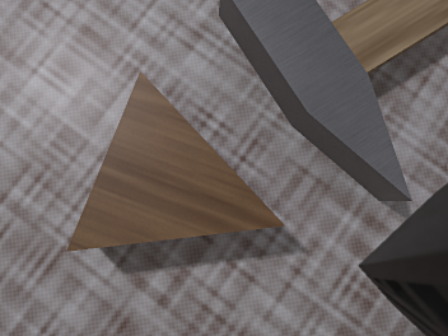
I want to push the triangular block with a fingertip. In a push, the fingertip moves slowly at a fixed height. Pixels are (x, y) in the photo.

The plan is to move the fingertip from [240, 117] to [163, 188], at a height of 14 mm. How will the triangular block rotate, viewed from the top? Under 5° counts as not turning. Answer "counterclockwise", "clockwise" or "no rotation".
no rotation
